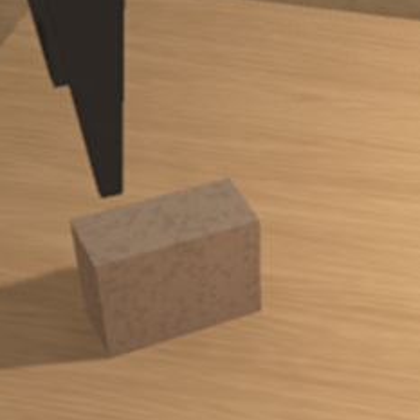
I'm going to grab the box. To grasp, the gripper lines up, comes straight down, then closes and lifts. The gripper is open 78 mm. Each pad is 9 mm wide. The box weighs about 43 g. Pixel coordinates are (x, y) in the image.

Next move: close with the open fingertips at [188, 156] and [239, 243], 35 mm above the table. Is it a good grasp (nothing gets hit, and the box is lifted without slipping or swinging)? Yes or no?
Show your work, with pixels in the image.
Way in: a finger hits the box at [231, 208].
Answer: No
